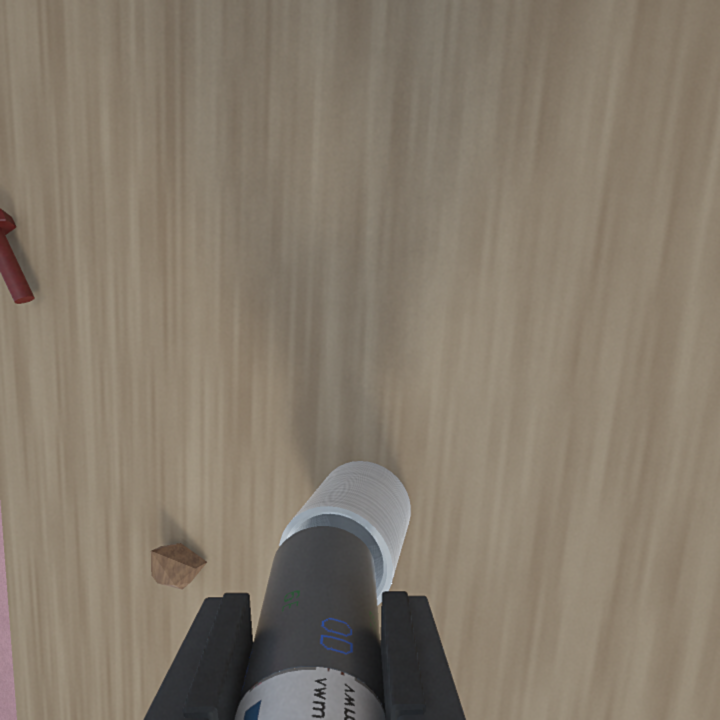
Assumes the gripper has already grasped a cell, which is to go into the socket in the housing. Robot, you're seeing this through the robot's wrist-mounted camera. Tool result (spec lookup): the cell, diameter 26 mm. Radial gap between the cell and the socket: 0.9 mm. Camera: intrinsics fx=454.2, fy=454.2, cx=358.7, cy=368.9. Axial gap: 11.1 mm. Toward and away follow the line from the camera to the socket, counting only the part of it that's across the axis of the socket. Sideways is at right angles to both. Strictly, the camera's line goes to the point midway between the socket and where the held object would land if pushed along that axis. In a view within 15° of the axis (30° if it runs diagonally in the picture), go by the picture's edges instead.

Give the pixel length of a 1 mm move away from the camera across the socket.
3.1
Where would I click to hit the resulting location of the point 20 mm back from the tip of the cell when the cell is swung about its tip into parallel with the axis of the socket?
[293, 622]
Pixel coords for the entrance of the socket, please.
[334, 562]
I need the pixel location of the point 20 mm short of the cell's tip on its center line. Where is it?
[318, 635]
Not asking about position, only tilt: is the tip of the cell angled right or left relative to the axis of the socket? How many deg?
17 degrees left
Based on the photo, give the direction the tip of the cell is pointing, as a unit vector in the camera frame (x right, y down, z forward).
[-0.02, -0.28, 0.96]
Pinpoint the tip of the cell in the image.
[323, 569]
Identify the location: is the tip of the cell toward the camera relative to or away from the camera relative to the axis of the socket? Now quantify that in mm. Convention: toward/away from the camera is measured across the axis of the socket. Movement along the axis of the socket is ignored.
4.8 mm toward
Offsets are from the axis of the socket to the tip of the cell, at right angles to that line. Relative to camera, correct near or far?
Far
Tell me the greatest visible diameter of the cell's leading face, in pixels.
102
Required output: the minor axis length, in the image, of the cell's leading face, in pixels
85
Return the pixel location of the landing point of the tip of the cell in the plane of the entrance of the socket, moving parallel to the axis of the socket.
[336, 546]
